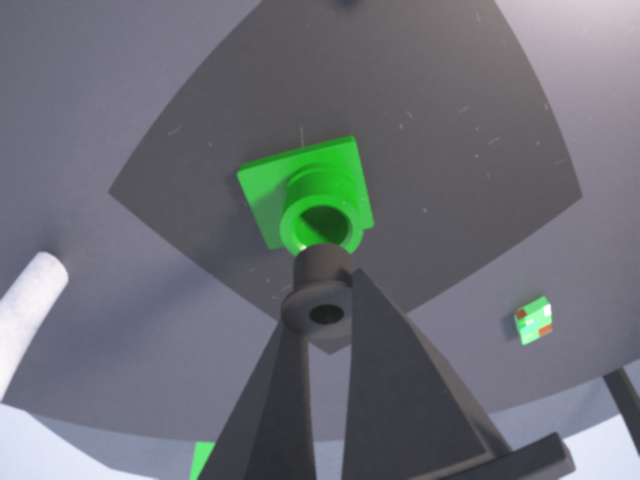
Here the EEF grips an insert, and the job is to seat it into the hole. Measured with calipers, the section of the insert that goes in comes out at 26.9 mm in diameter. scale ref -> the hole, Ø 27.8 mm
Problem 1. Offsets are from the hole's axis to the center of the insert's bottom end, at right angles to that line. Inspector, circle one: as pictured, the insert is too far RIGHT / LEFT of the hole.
Right
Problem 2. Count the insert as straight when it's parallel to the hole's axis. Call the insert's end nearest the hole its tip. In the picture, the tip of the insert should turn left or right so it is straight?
right
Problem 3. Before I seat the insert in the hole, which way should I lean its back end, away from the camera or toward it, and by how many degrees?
Toward the camera, by 6 degrees.
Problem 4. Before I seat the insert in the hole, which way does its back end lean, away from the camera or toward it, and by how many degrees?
Away from the camera, by 6 degrees.
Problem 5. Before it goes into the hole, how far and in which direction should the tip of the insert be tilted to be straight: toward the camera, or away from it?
6° away from the camera
